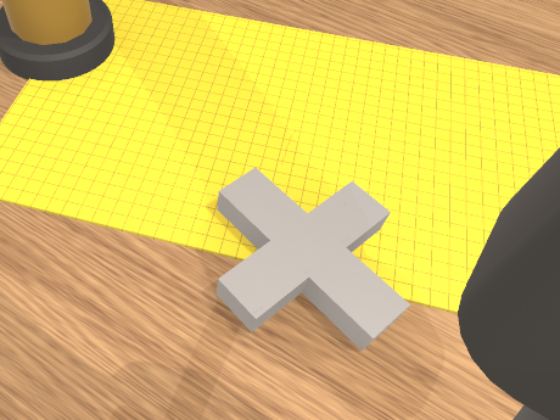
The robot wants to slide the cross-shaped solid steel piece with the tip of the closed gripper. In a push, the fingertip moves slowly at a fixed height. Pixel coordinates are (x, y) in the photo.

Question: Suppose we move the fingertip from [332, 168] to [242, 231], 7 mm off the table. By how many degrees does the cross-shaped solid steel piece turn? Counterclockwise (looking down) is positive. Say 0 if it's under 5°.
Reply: 30

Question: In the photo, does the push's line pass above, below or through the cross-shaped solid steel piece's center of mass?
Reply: Above it

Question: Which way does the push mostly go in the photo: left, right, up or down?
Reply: left
